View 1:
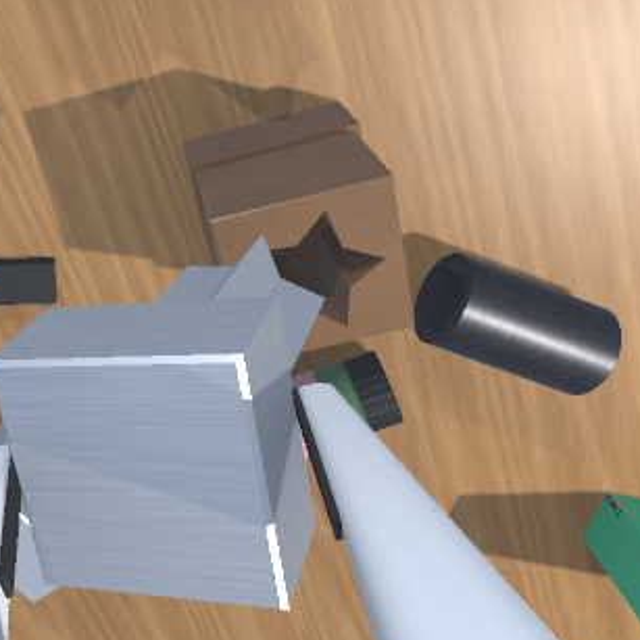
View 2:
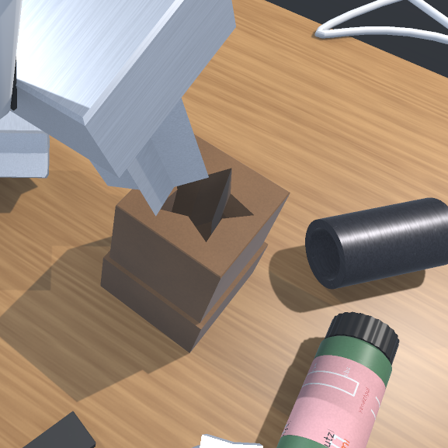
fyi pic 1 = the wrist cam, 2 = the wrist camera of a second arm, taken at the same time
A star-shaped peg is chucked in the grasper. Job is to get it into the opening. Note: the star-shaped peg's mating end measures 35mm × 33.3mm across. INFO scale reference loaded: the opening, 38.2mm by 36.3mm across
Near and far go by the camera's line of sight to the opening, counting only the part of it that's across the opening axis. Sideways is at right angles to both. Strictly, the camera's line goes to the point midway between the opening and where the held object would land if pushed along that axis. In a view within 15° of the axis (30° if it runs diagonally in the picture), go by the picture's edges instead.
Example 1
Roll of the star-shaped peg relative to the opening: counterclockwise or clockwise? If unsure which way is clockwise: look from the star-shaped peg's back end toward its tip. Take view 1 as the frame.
clockwise
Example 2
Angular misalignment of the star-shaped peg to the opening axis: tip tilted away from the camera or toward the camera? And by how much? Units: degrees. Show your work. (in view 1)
Tip at [252, 300]
50 mm back along its center line: [193, 390]
If it were straight, that would be at [289, 414]
The difference has a component of 44.7 px toward the camera
At about 4.16 px/mm, that's 44.7 / 4.16 = 10.7 mm
Its back end leans asin(10.7 / 50) = 12° that way, so its tip points away from the camera
Answer: away, 12 degrees
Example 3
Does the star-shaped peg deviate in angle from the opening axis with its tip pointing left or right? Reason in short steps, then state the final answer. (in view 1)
Tip at [252, 300]
50 mm back along its center line: [193, 390]
If it were straight, that would be at [289, 414]
The difference has a component of 80.1 px left
At about 4.92 px/mm, that's 80.1 / 4.92 = 16.3 mm
Its back end leans asin(16.3 / 50) = 19° that way, so its tip points right
Answer: right
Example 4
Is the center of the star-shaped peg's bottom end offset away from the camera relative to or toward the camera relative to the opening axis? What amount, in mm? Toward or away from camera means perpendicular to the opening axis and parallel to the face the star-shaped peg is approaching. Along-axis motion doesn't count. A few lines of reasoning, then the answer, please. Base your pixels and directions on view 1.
View 1: tip at [252, 300], opening at [315, 275]
View 2: tip at [158, 168], opening at [204, 198]
Let g be the gap along the axis, d the offset away from view 1's camera, and s the offset to the right in view 1
s ≈ -17.7 mm
In view 1 it looks -0.9 mm out along the axis: 0.48 g + 0.87 d + 0.06 s = -0.9
In view 2 it looks 5.2 mm out along the axis: 0.6 g - 0.14 d + 0.78 s = 5.2
Solving: g = 28.1 mm, d = -15.3 mm
Answer: toward, 15.3 mm
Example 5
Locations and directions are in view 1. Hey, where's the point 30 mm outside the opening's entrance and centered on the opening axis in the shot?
[340, 327]
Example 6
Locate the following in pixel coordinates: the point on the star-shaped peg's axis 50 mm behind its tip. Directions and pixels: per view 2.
[116, 86]
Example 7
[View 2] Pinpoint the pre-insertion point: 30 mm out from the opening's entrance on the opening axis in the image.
[220, 148]
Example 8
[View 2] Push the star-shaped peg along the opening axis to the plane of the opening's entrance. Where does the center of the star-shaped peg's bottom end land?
[148, 213]
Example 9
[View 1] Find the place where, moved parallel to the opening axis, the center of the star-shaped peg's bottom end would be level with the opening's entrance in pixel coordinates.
[237, 254]
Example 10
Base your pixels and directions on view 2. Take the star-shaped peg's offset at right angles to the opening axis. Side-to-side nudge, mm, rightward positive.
19.1 mm
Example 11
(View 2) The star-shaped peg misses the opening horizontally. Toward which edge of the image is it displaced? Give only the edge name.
left
